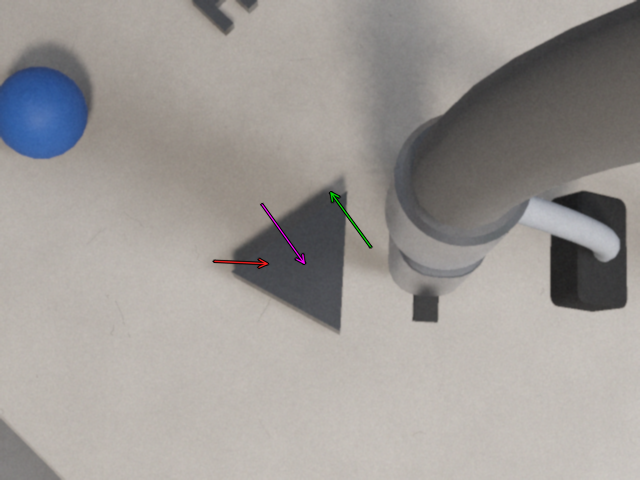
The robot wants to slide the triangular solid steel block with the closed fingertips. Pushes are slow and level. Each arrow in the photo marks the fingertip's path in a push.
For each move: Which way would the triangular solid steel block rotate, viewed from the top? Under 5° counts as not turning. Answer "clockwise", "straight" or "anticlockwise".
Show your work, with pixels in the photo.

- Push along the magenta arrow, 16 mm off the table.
Center of mass: (306, 267)
Path: (261, 204) to (304, 263)
The line of the push goes through the center of mass.
That leaves almost no lever to turn it.
Answer: straight
